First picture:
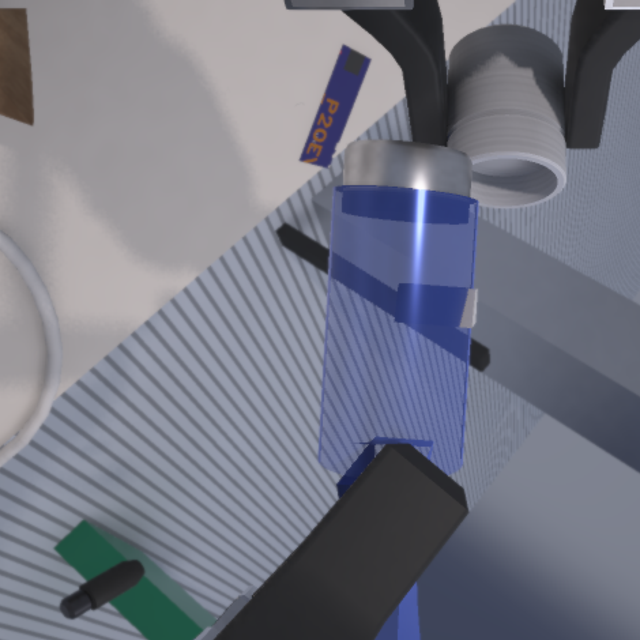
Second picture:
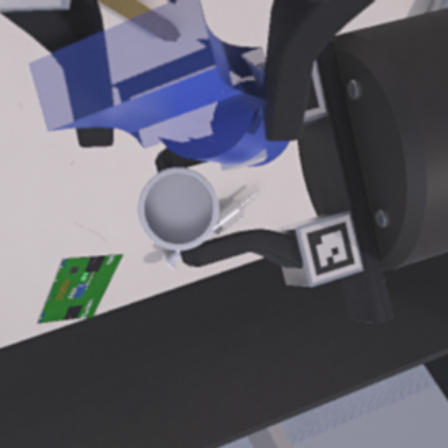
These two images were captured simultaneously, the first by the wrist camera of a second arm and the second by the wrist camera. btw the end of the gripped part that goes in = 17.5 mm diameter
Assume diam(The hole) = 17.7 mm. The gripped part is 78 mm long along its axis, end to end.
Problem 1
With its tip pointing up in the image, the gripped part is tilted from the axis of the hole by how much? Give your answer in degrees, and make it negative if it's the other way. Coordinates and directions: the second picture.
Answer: 1
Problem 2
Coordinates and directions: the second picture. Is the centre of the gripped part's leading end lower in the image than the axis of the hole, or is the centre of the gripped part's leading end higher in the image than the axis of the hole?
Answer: higher
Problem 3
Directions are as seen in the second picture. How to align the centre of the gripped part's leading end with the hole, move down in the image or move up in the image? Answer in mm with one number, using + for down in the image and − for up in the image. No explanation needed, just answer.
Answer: 19.6
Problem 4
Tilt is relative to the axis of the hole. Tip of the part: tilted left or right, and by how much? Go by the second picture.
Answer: Right by 20°
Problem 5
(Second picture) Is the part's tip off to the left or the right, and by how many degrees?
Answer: The right, 20°
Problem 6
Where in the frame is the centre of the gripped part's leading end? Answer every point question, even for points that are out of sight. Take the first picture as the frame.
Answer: x=409, y=152
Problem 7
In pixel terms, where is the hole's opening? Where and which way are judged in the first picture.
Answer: x=506, y=184
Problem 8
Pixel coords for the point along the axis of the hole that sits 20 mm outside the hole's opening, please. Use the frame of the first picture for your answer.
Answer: x=507, y=294
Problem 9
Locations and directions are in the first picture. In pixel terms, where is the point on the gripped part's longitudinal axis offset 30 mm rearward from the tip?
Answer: x=396, y=367
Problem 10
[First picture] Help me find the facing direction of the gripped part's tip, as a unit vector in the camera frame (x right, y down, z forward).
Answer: [0.08, -0.99, -0.12]
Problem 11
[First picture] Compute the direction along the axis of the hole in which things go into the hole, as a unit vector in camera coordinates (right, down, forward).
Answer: [0.00, -0.98, 0.22]
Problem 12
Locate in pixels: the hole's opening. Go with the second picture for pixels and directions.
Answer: x=178, y=209
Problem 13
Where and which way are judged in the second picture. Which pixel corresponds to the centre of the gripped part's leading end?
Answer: x=258, y=125
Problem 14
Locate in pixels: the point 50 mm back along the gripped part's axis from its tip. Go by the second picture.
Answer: x=188, y=95
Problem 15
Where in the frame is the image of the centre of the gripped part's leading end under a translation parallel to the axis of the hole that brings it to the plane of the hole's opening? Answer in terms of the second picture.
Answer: x=255, y=128
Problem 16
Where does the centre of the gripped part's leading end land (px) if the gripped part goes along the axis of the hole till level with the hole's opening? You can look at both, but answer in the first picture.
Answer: x=410, y=105
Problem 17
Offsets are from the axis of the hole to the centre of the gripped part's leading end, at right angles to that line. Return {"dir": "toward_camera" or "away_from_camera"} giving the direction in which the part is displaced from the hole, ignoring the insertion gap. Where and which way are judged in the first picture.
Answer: {"dir": "toward_camera"}
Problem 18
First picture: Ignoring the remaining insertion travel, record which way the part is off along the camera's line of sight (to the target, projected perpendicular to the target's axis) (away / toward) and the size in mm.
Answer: Toward, 23.0 mm
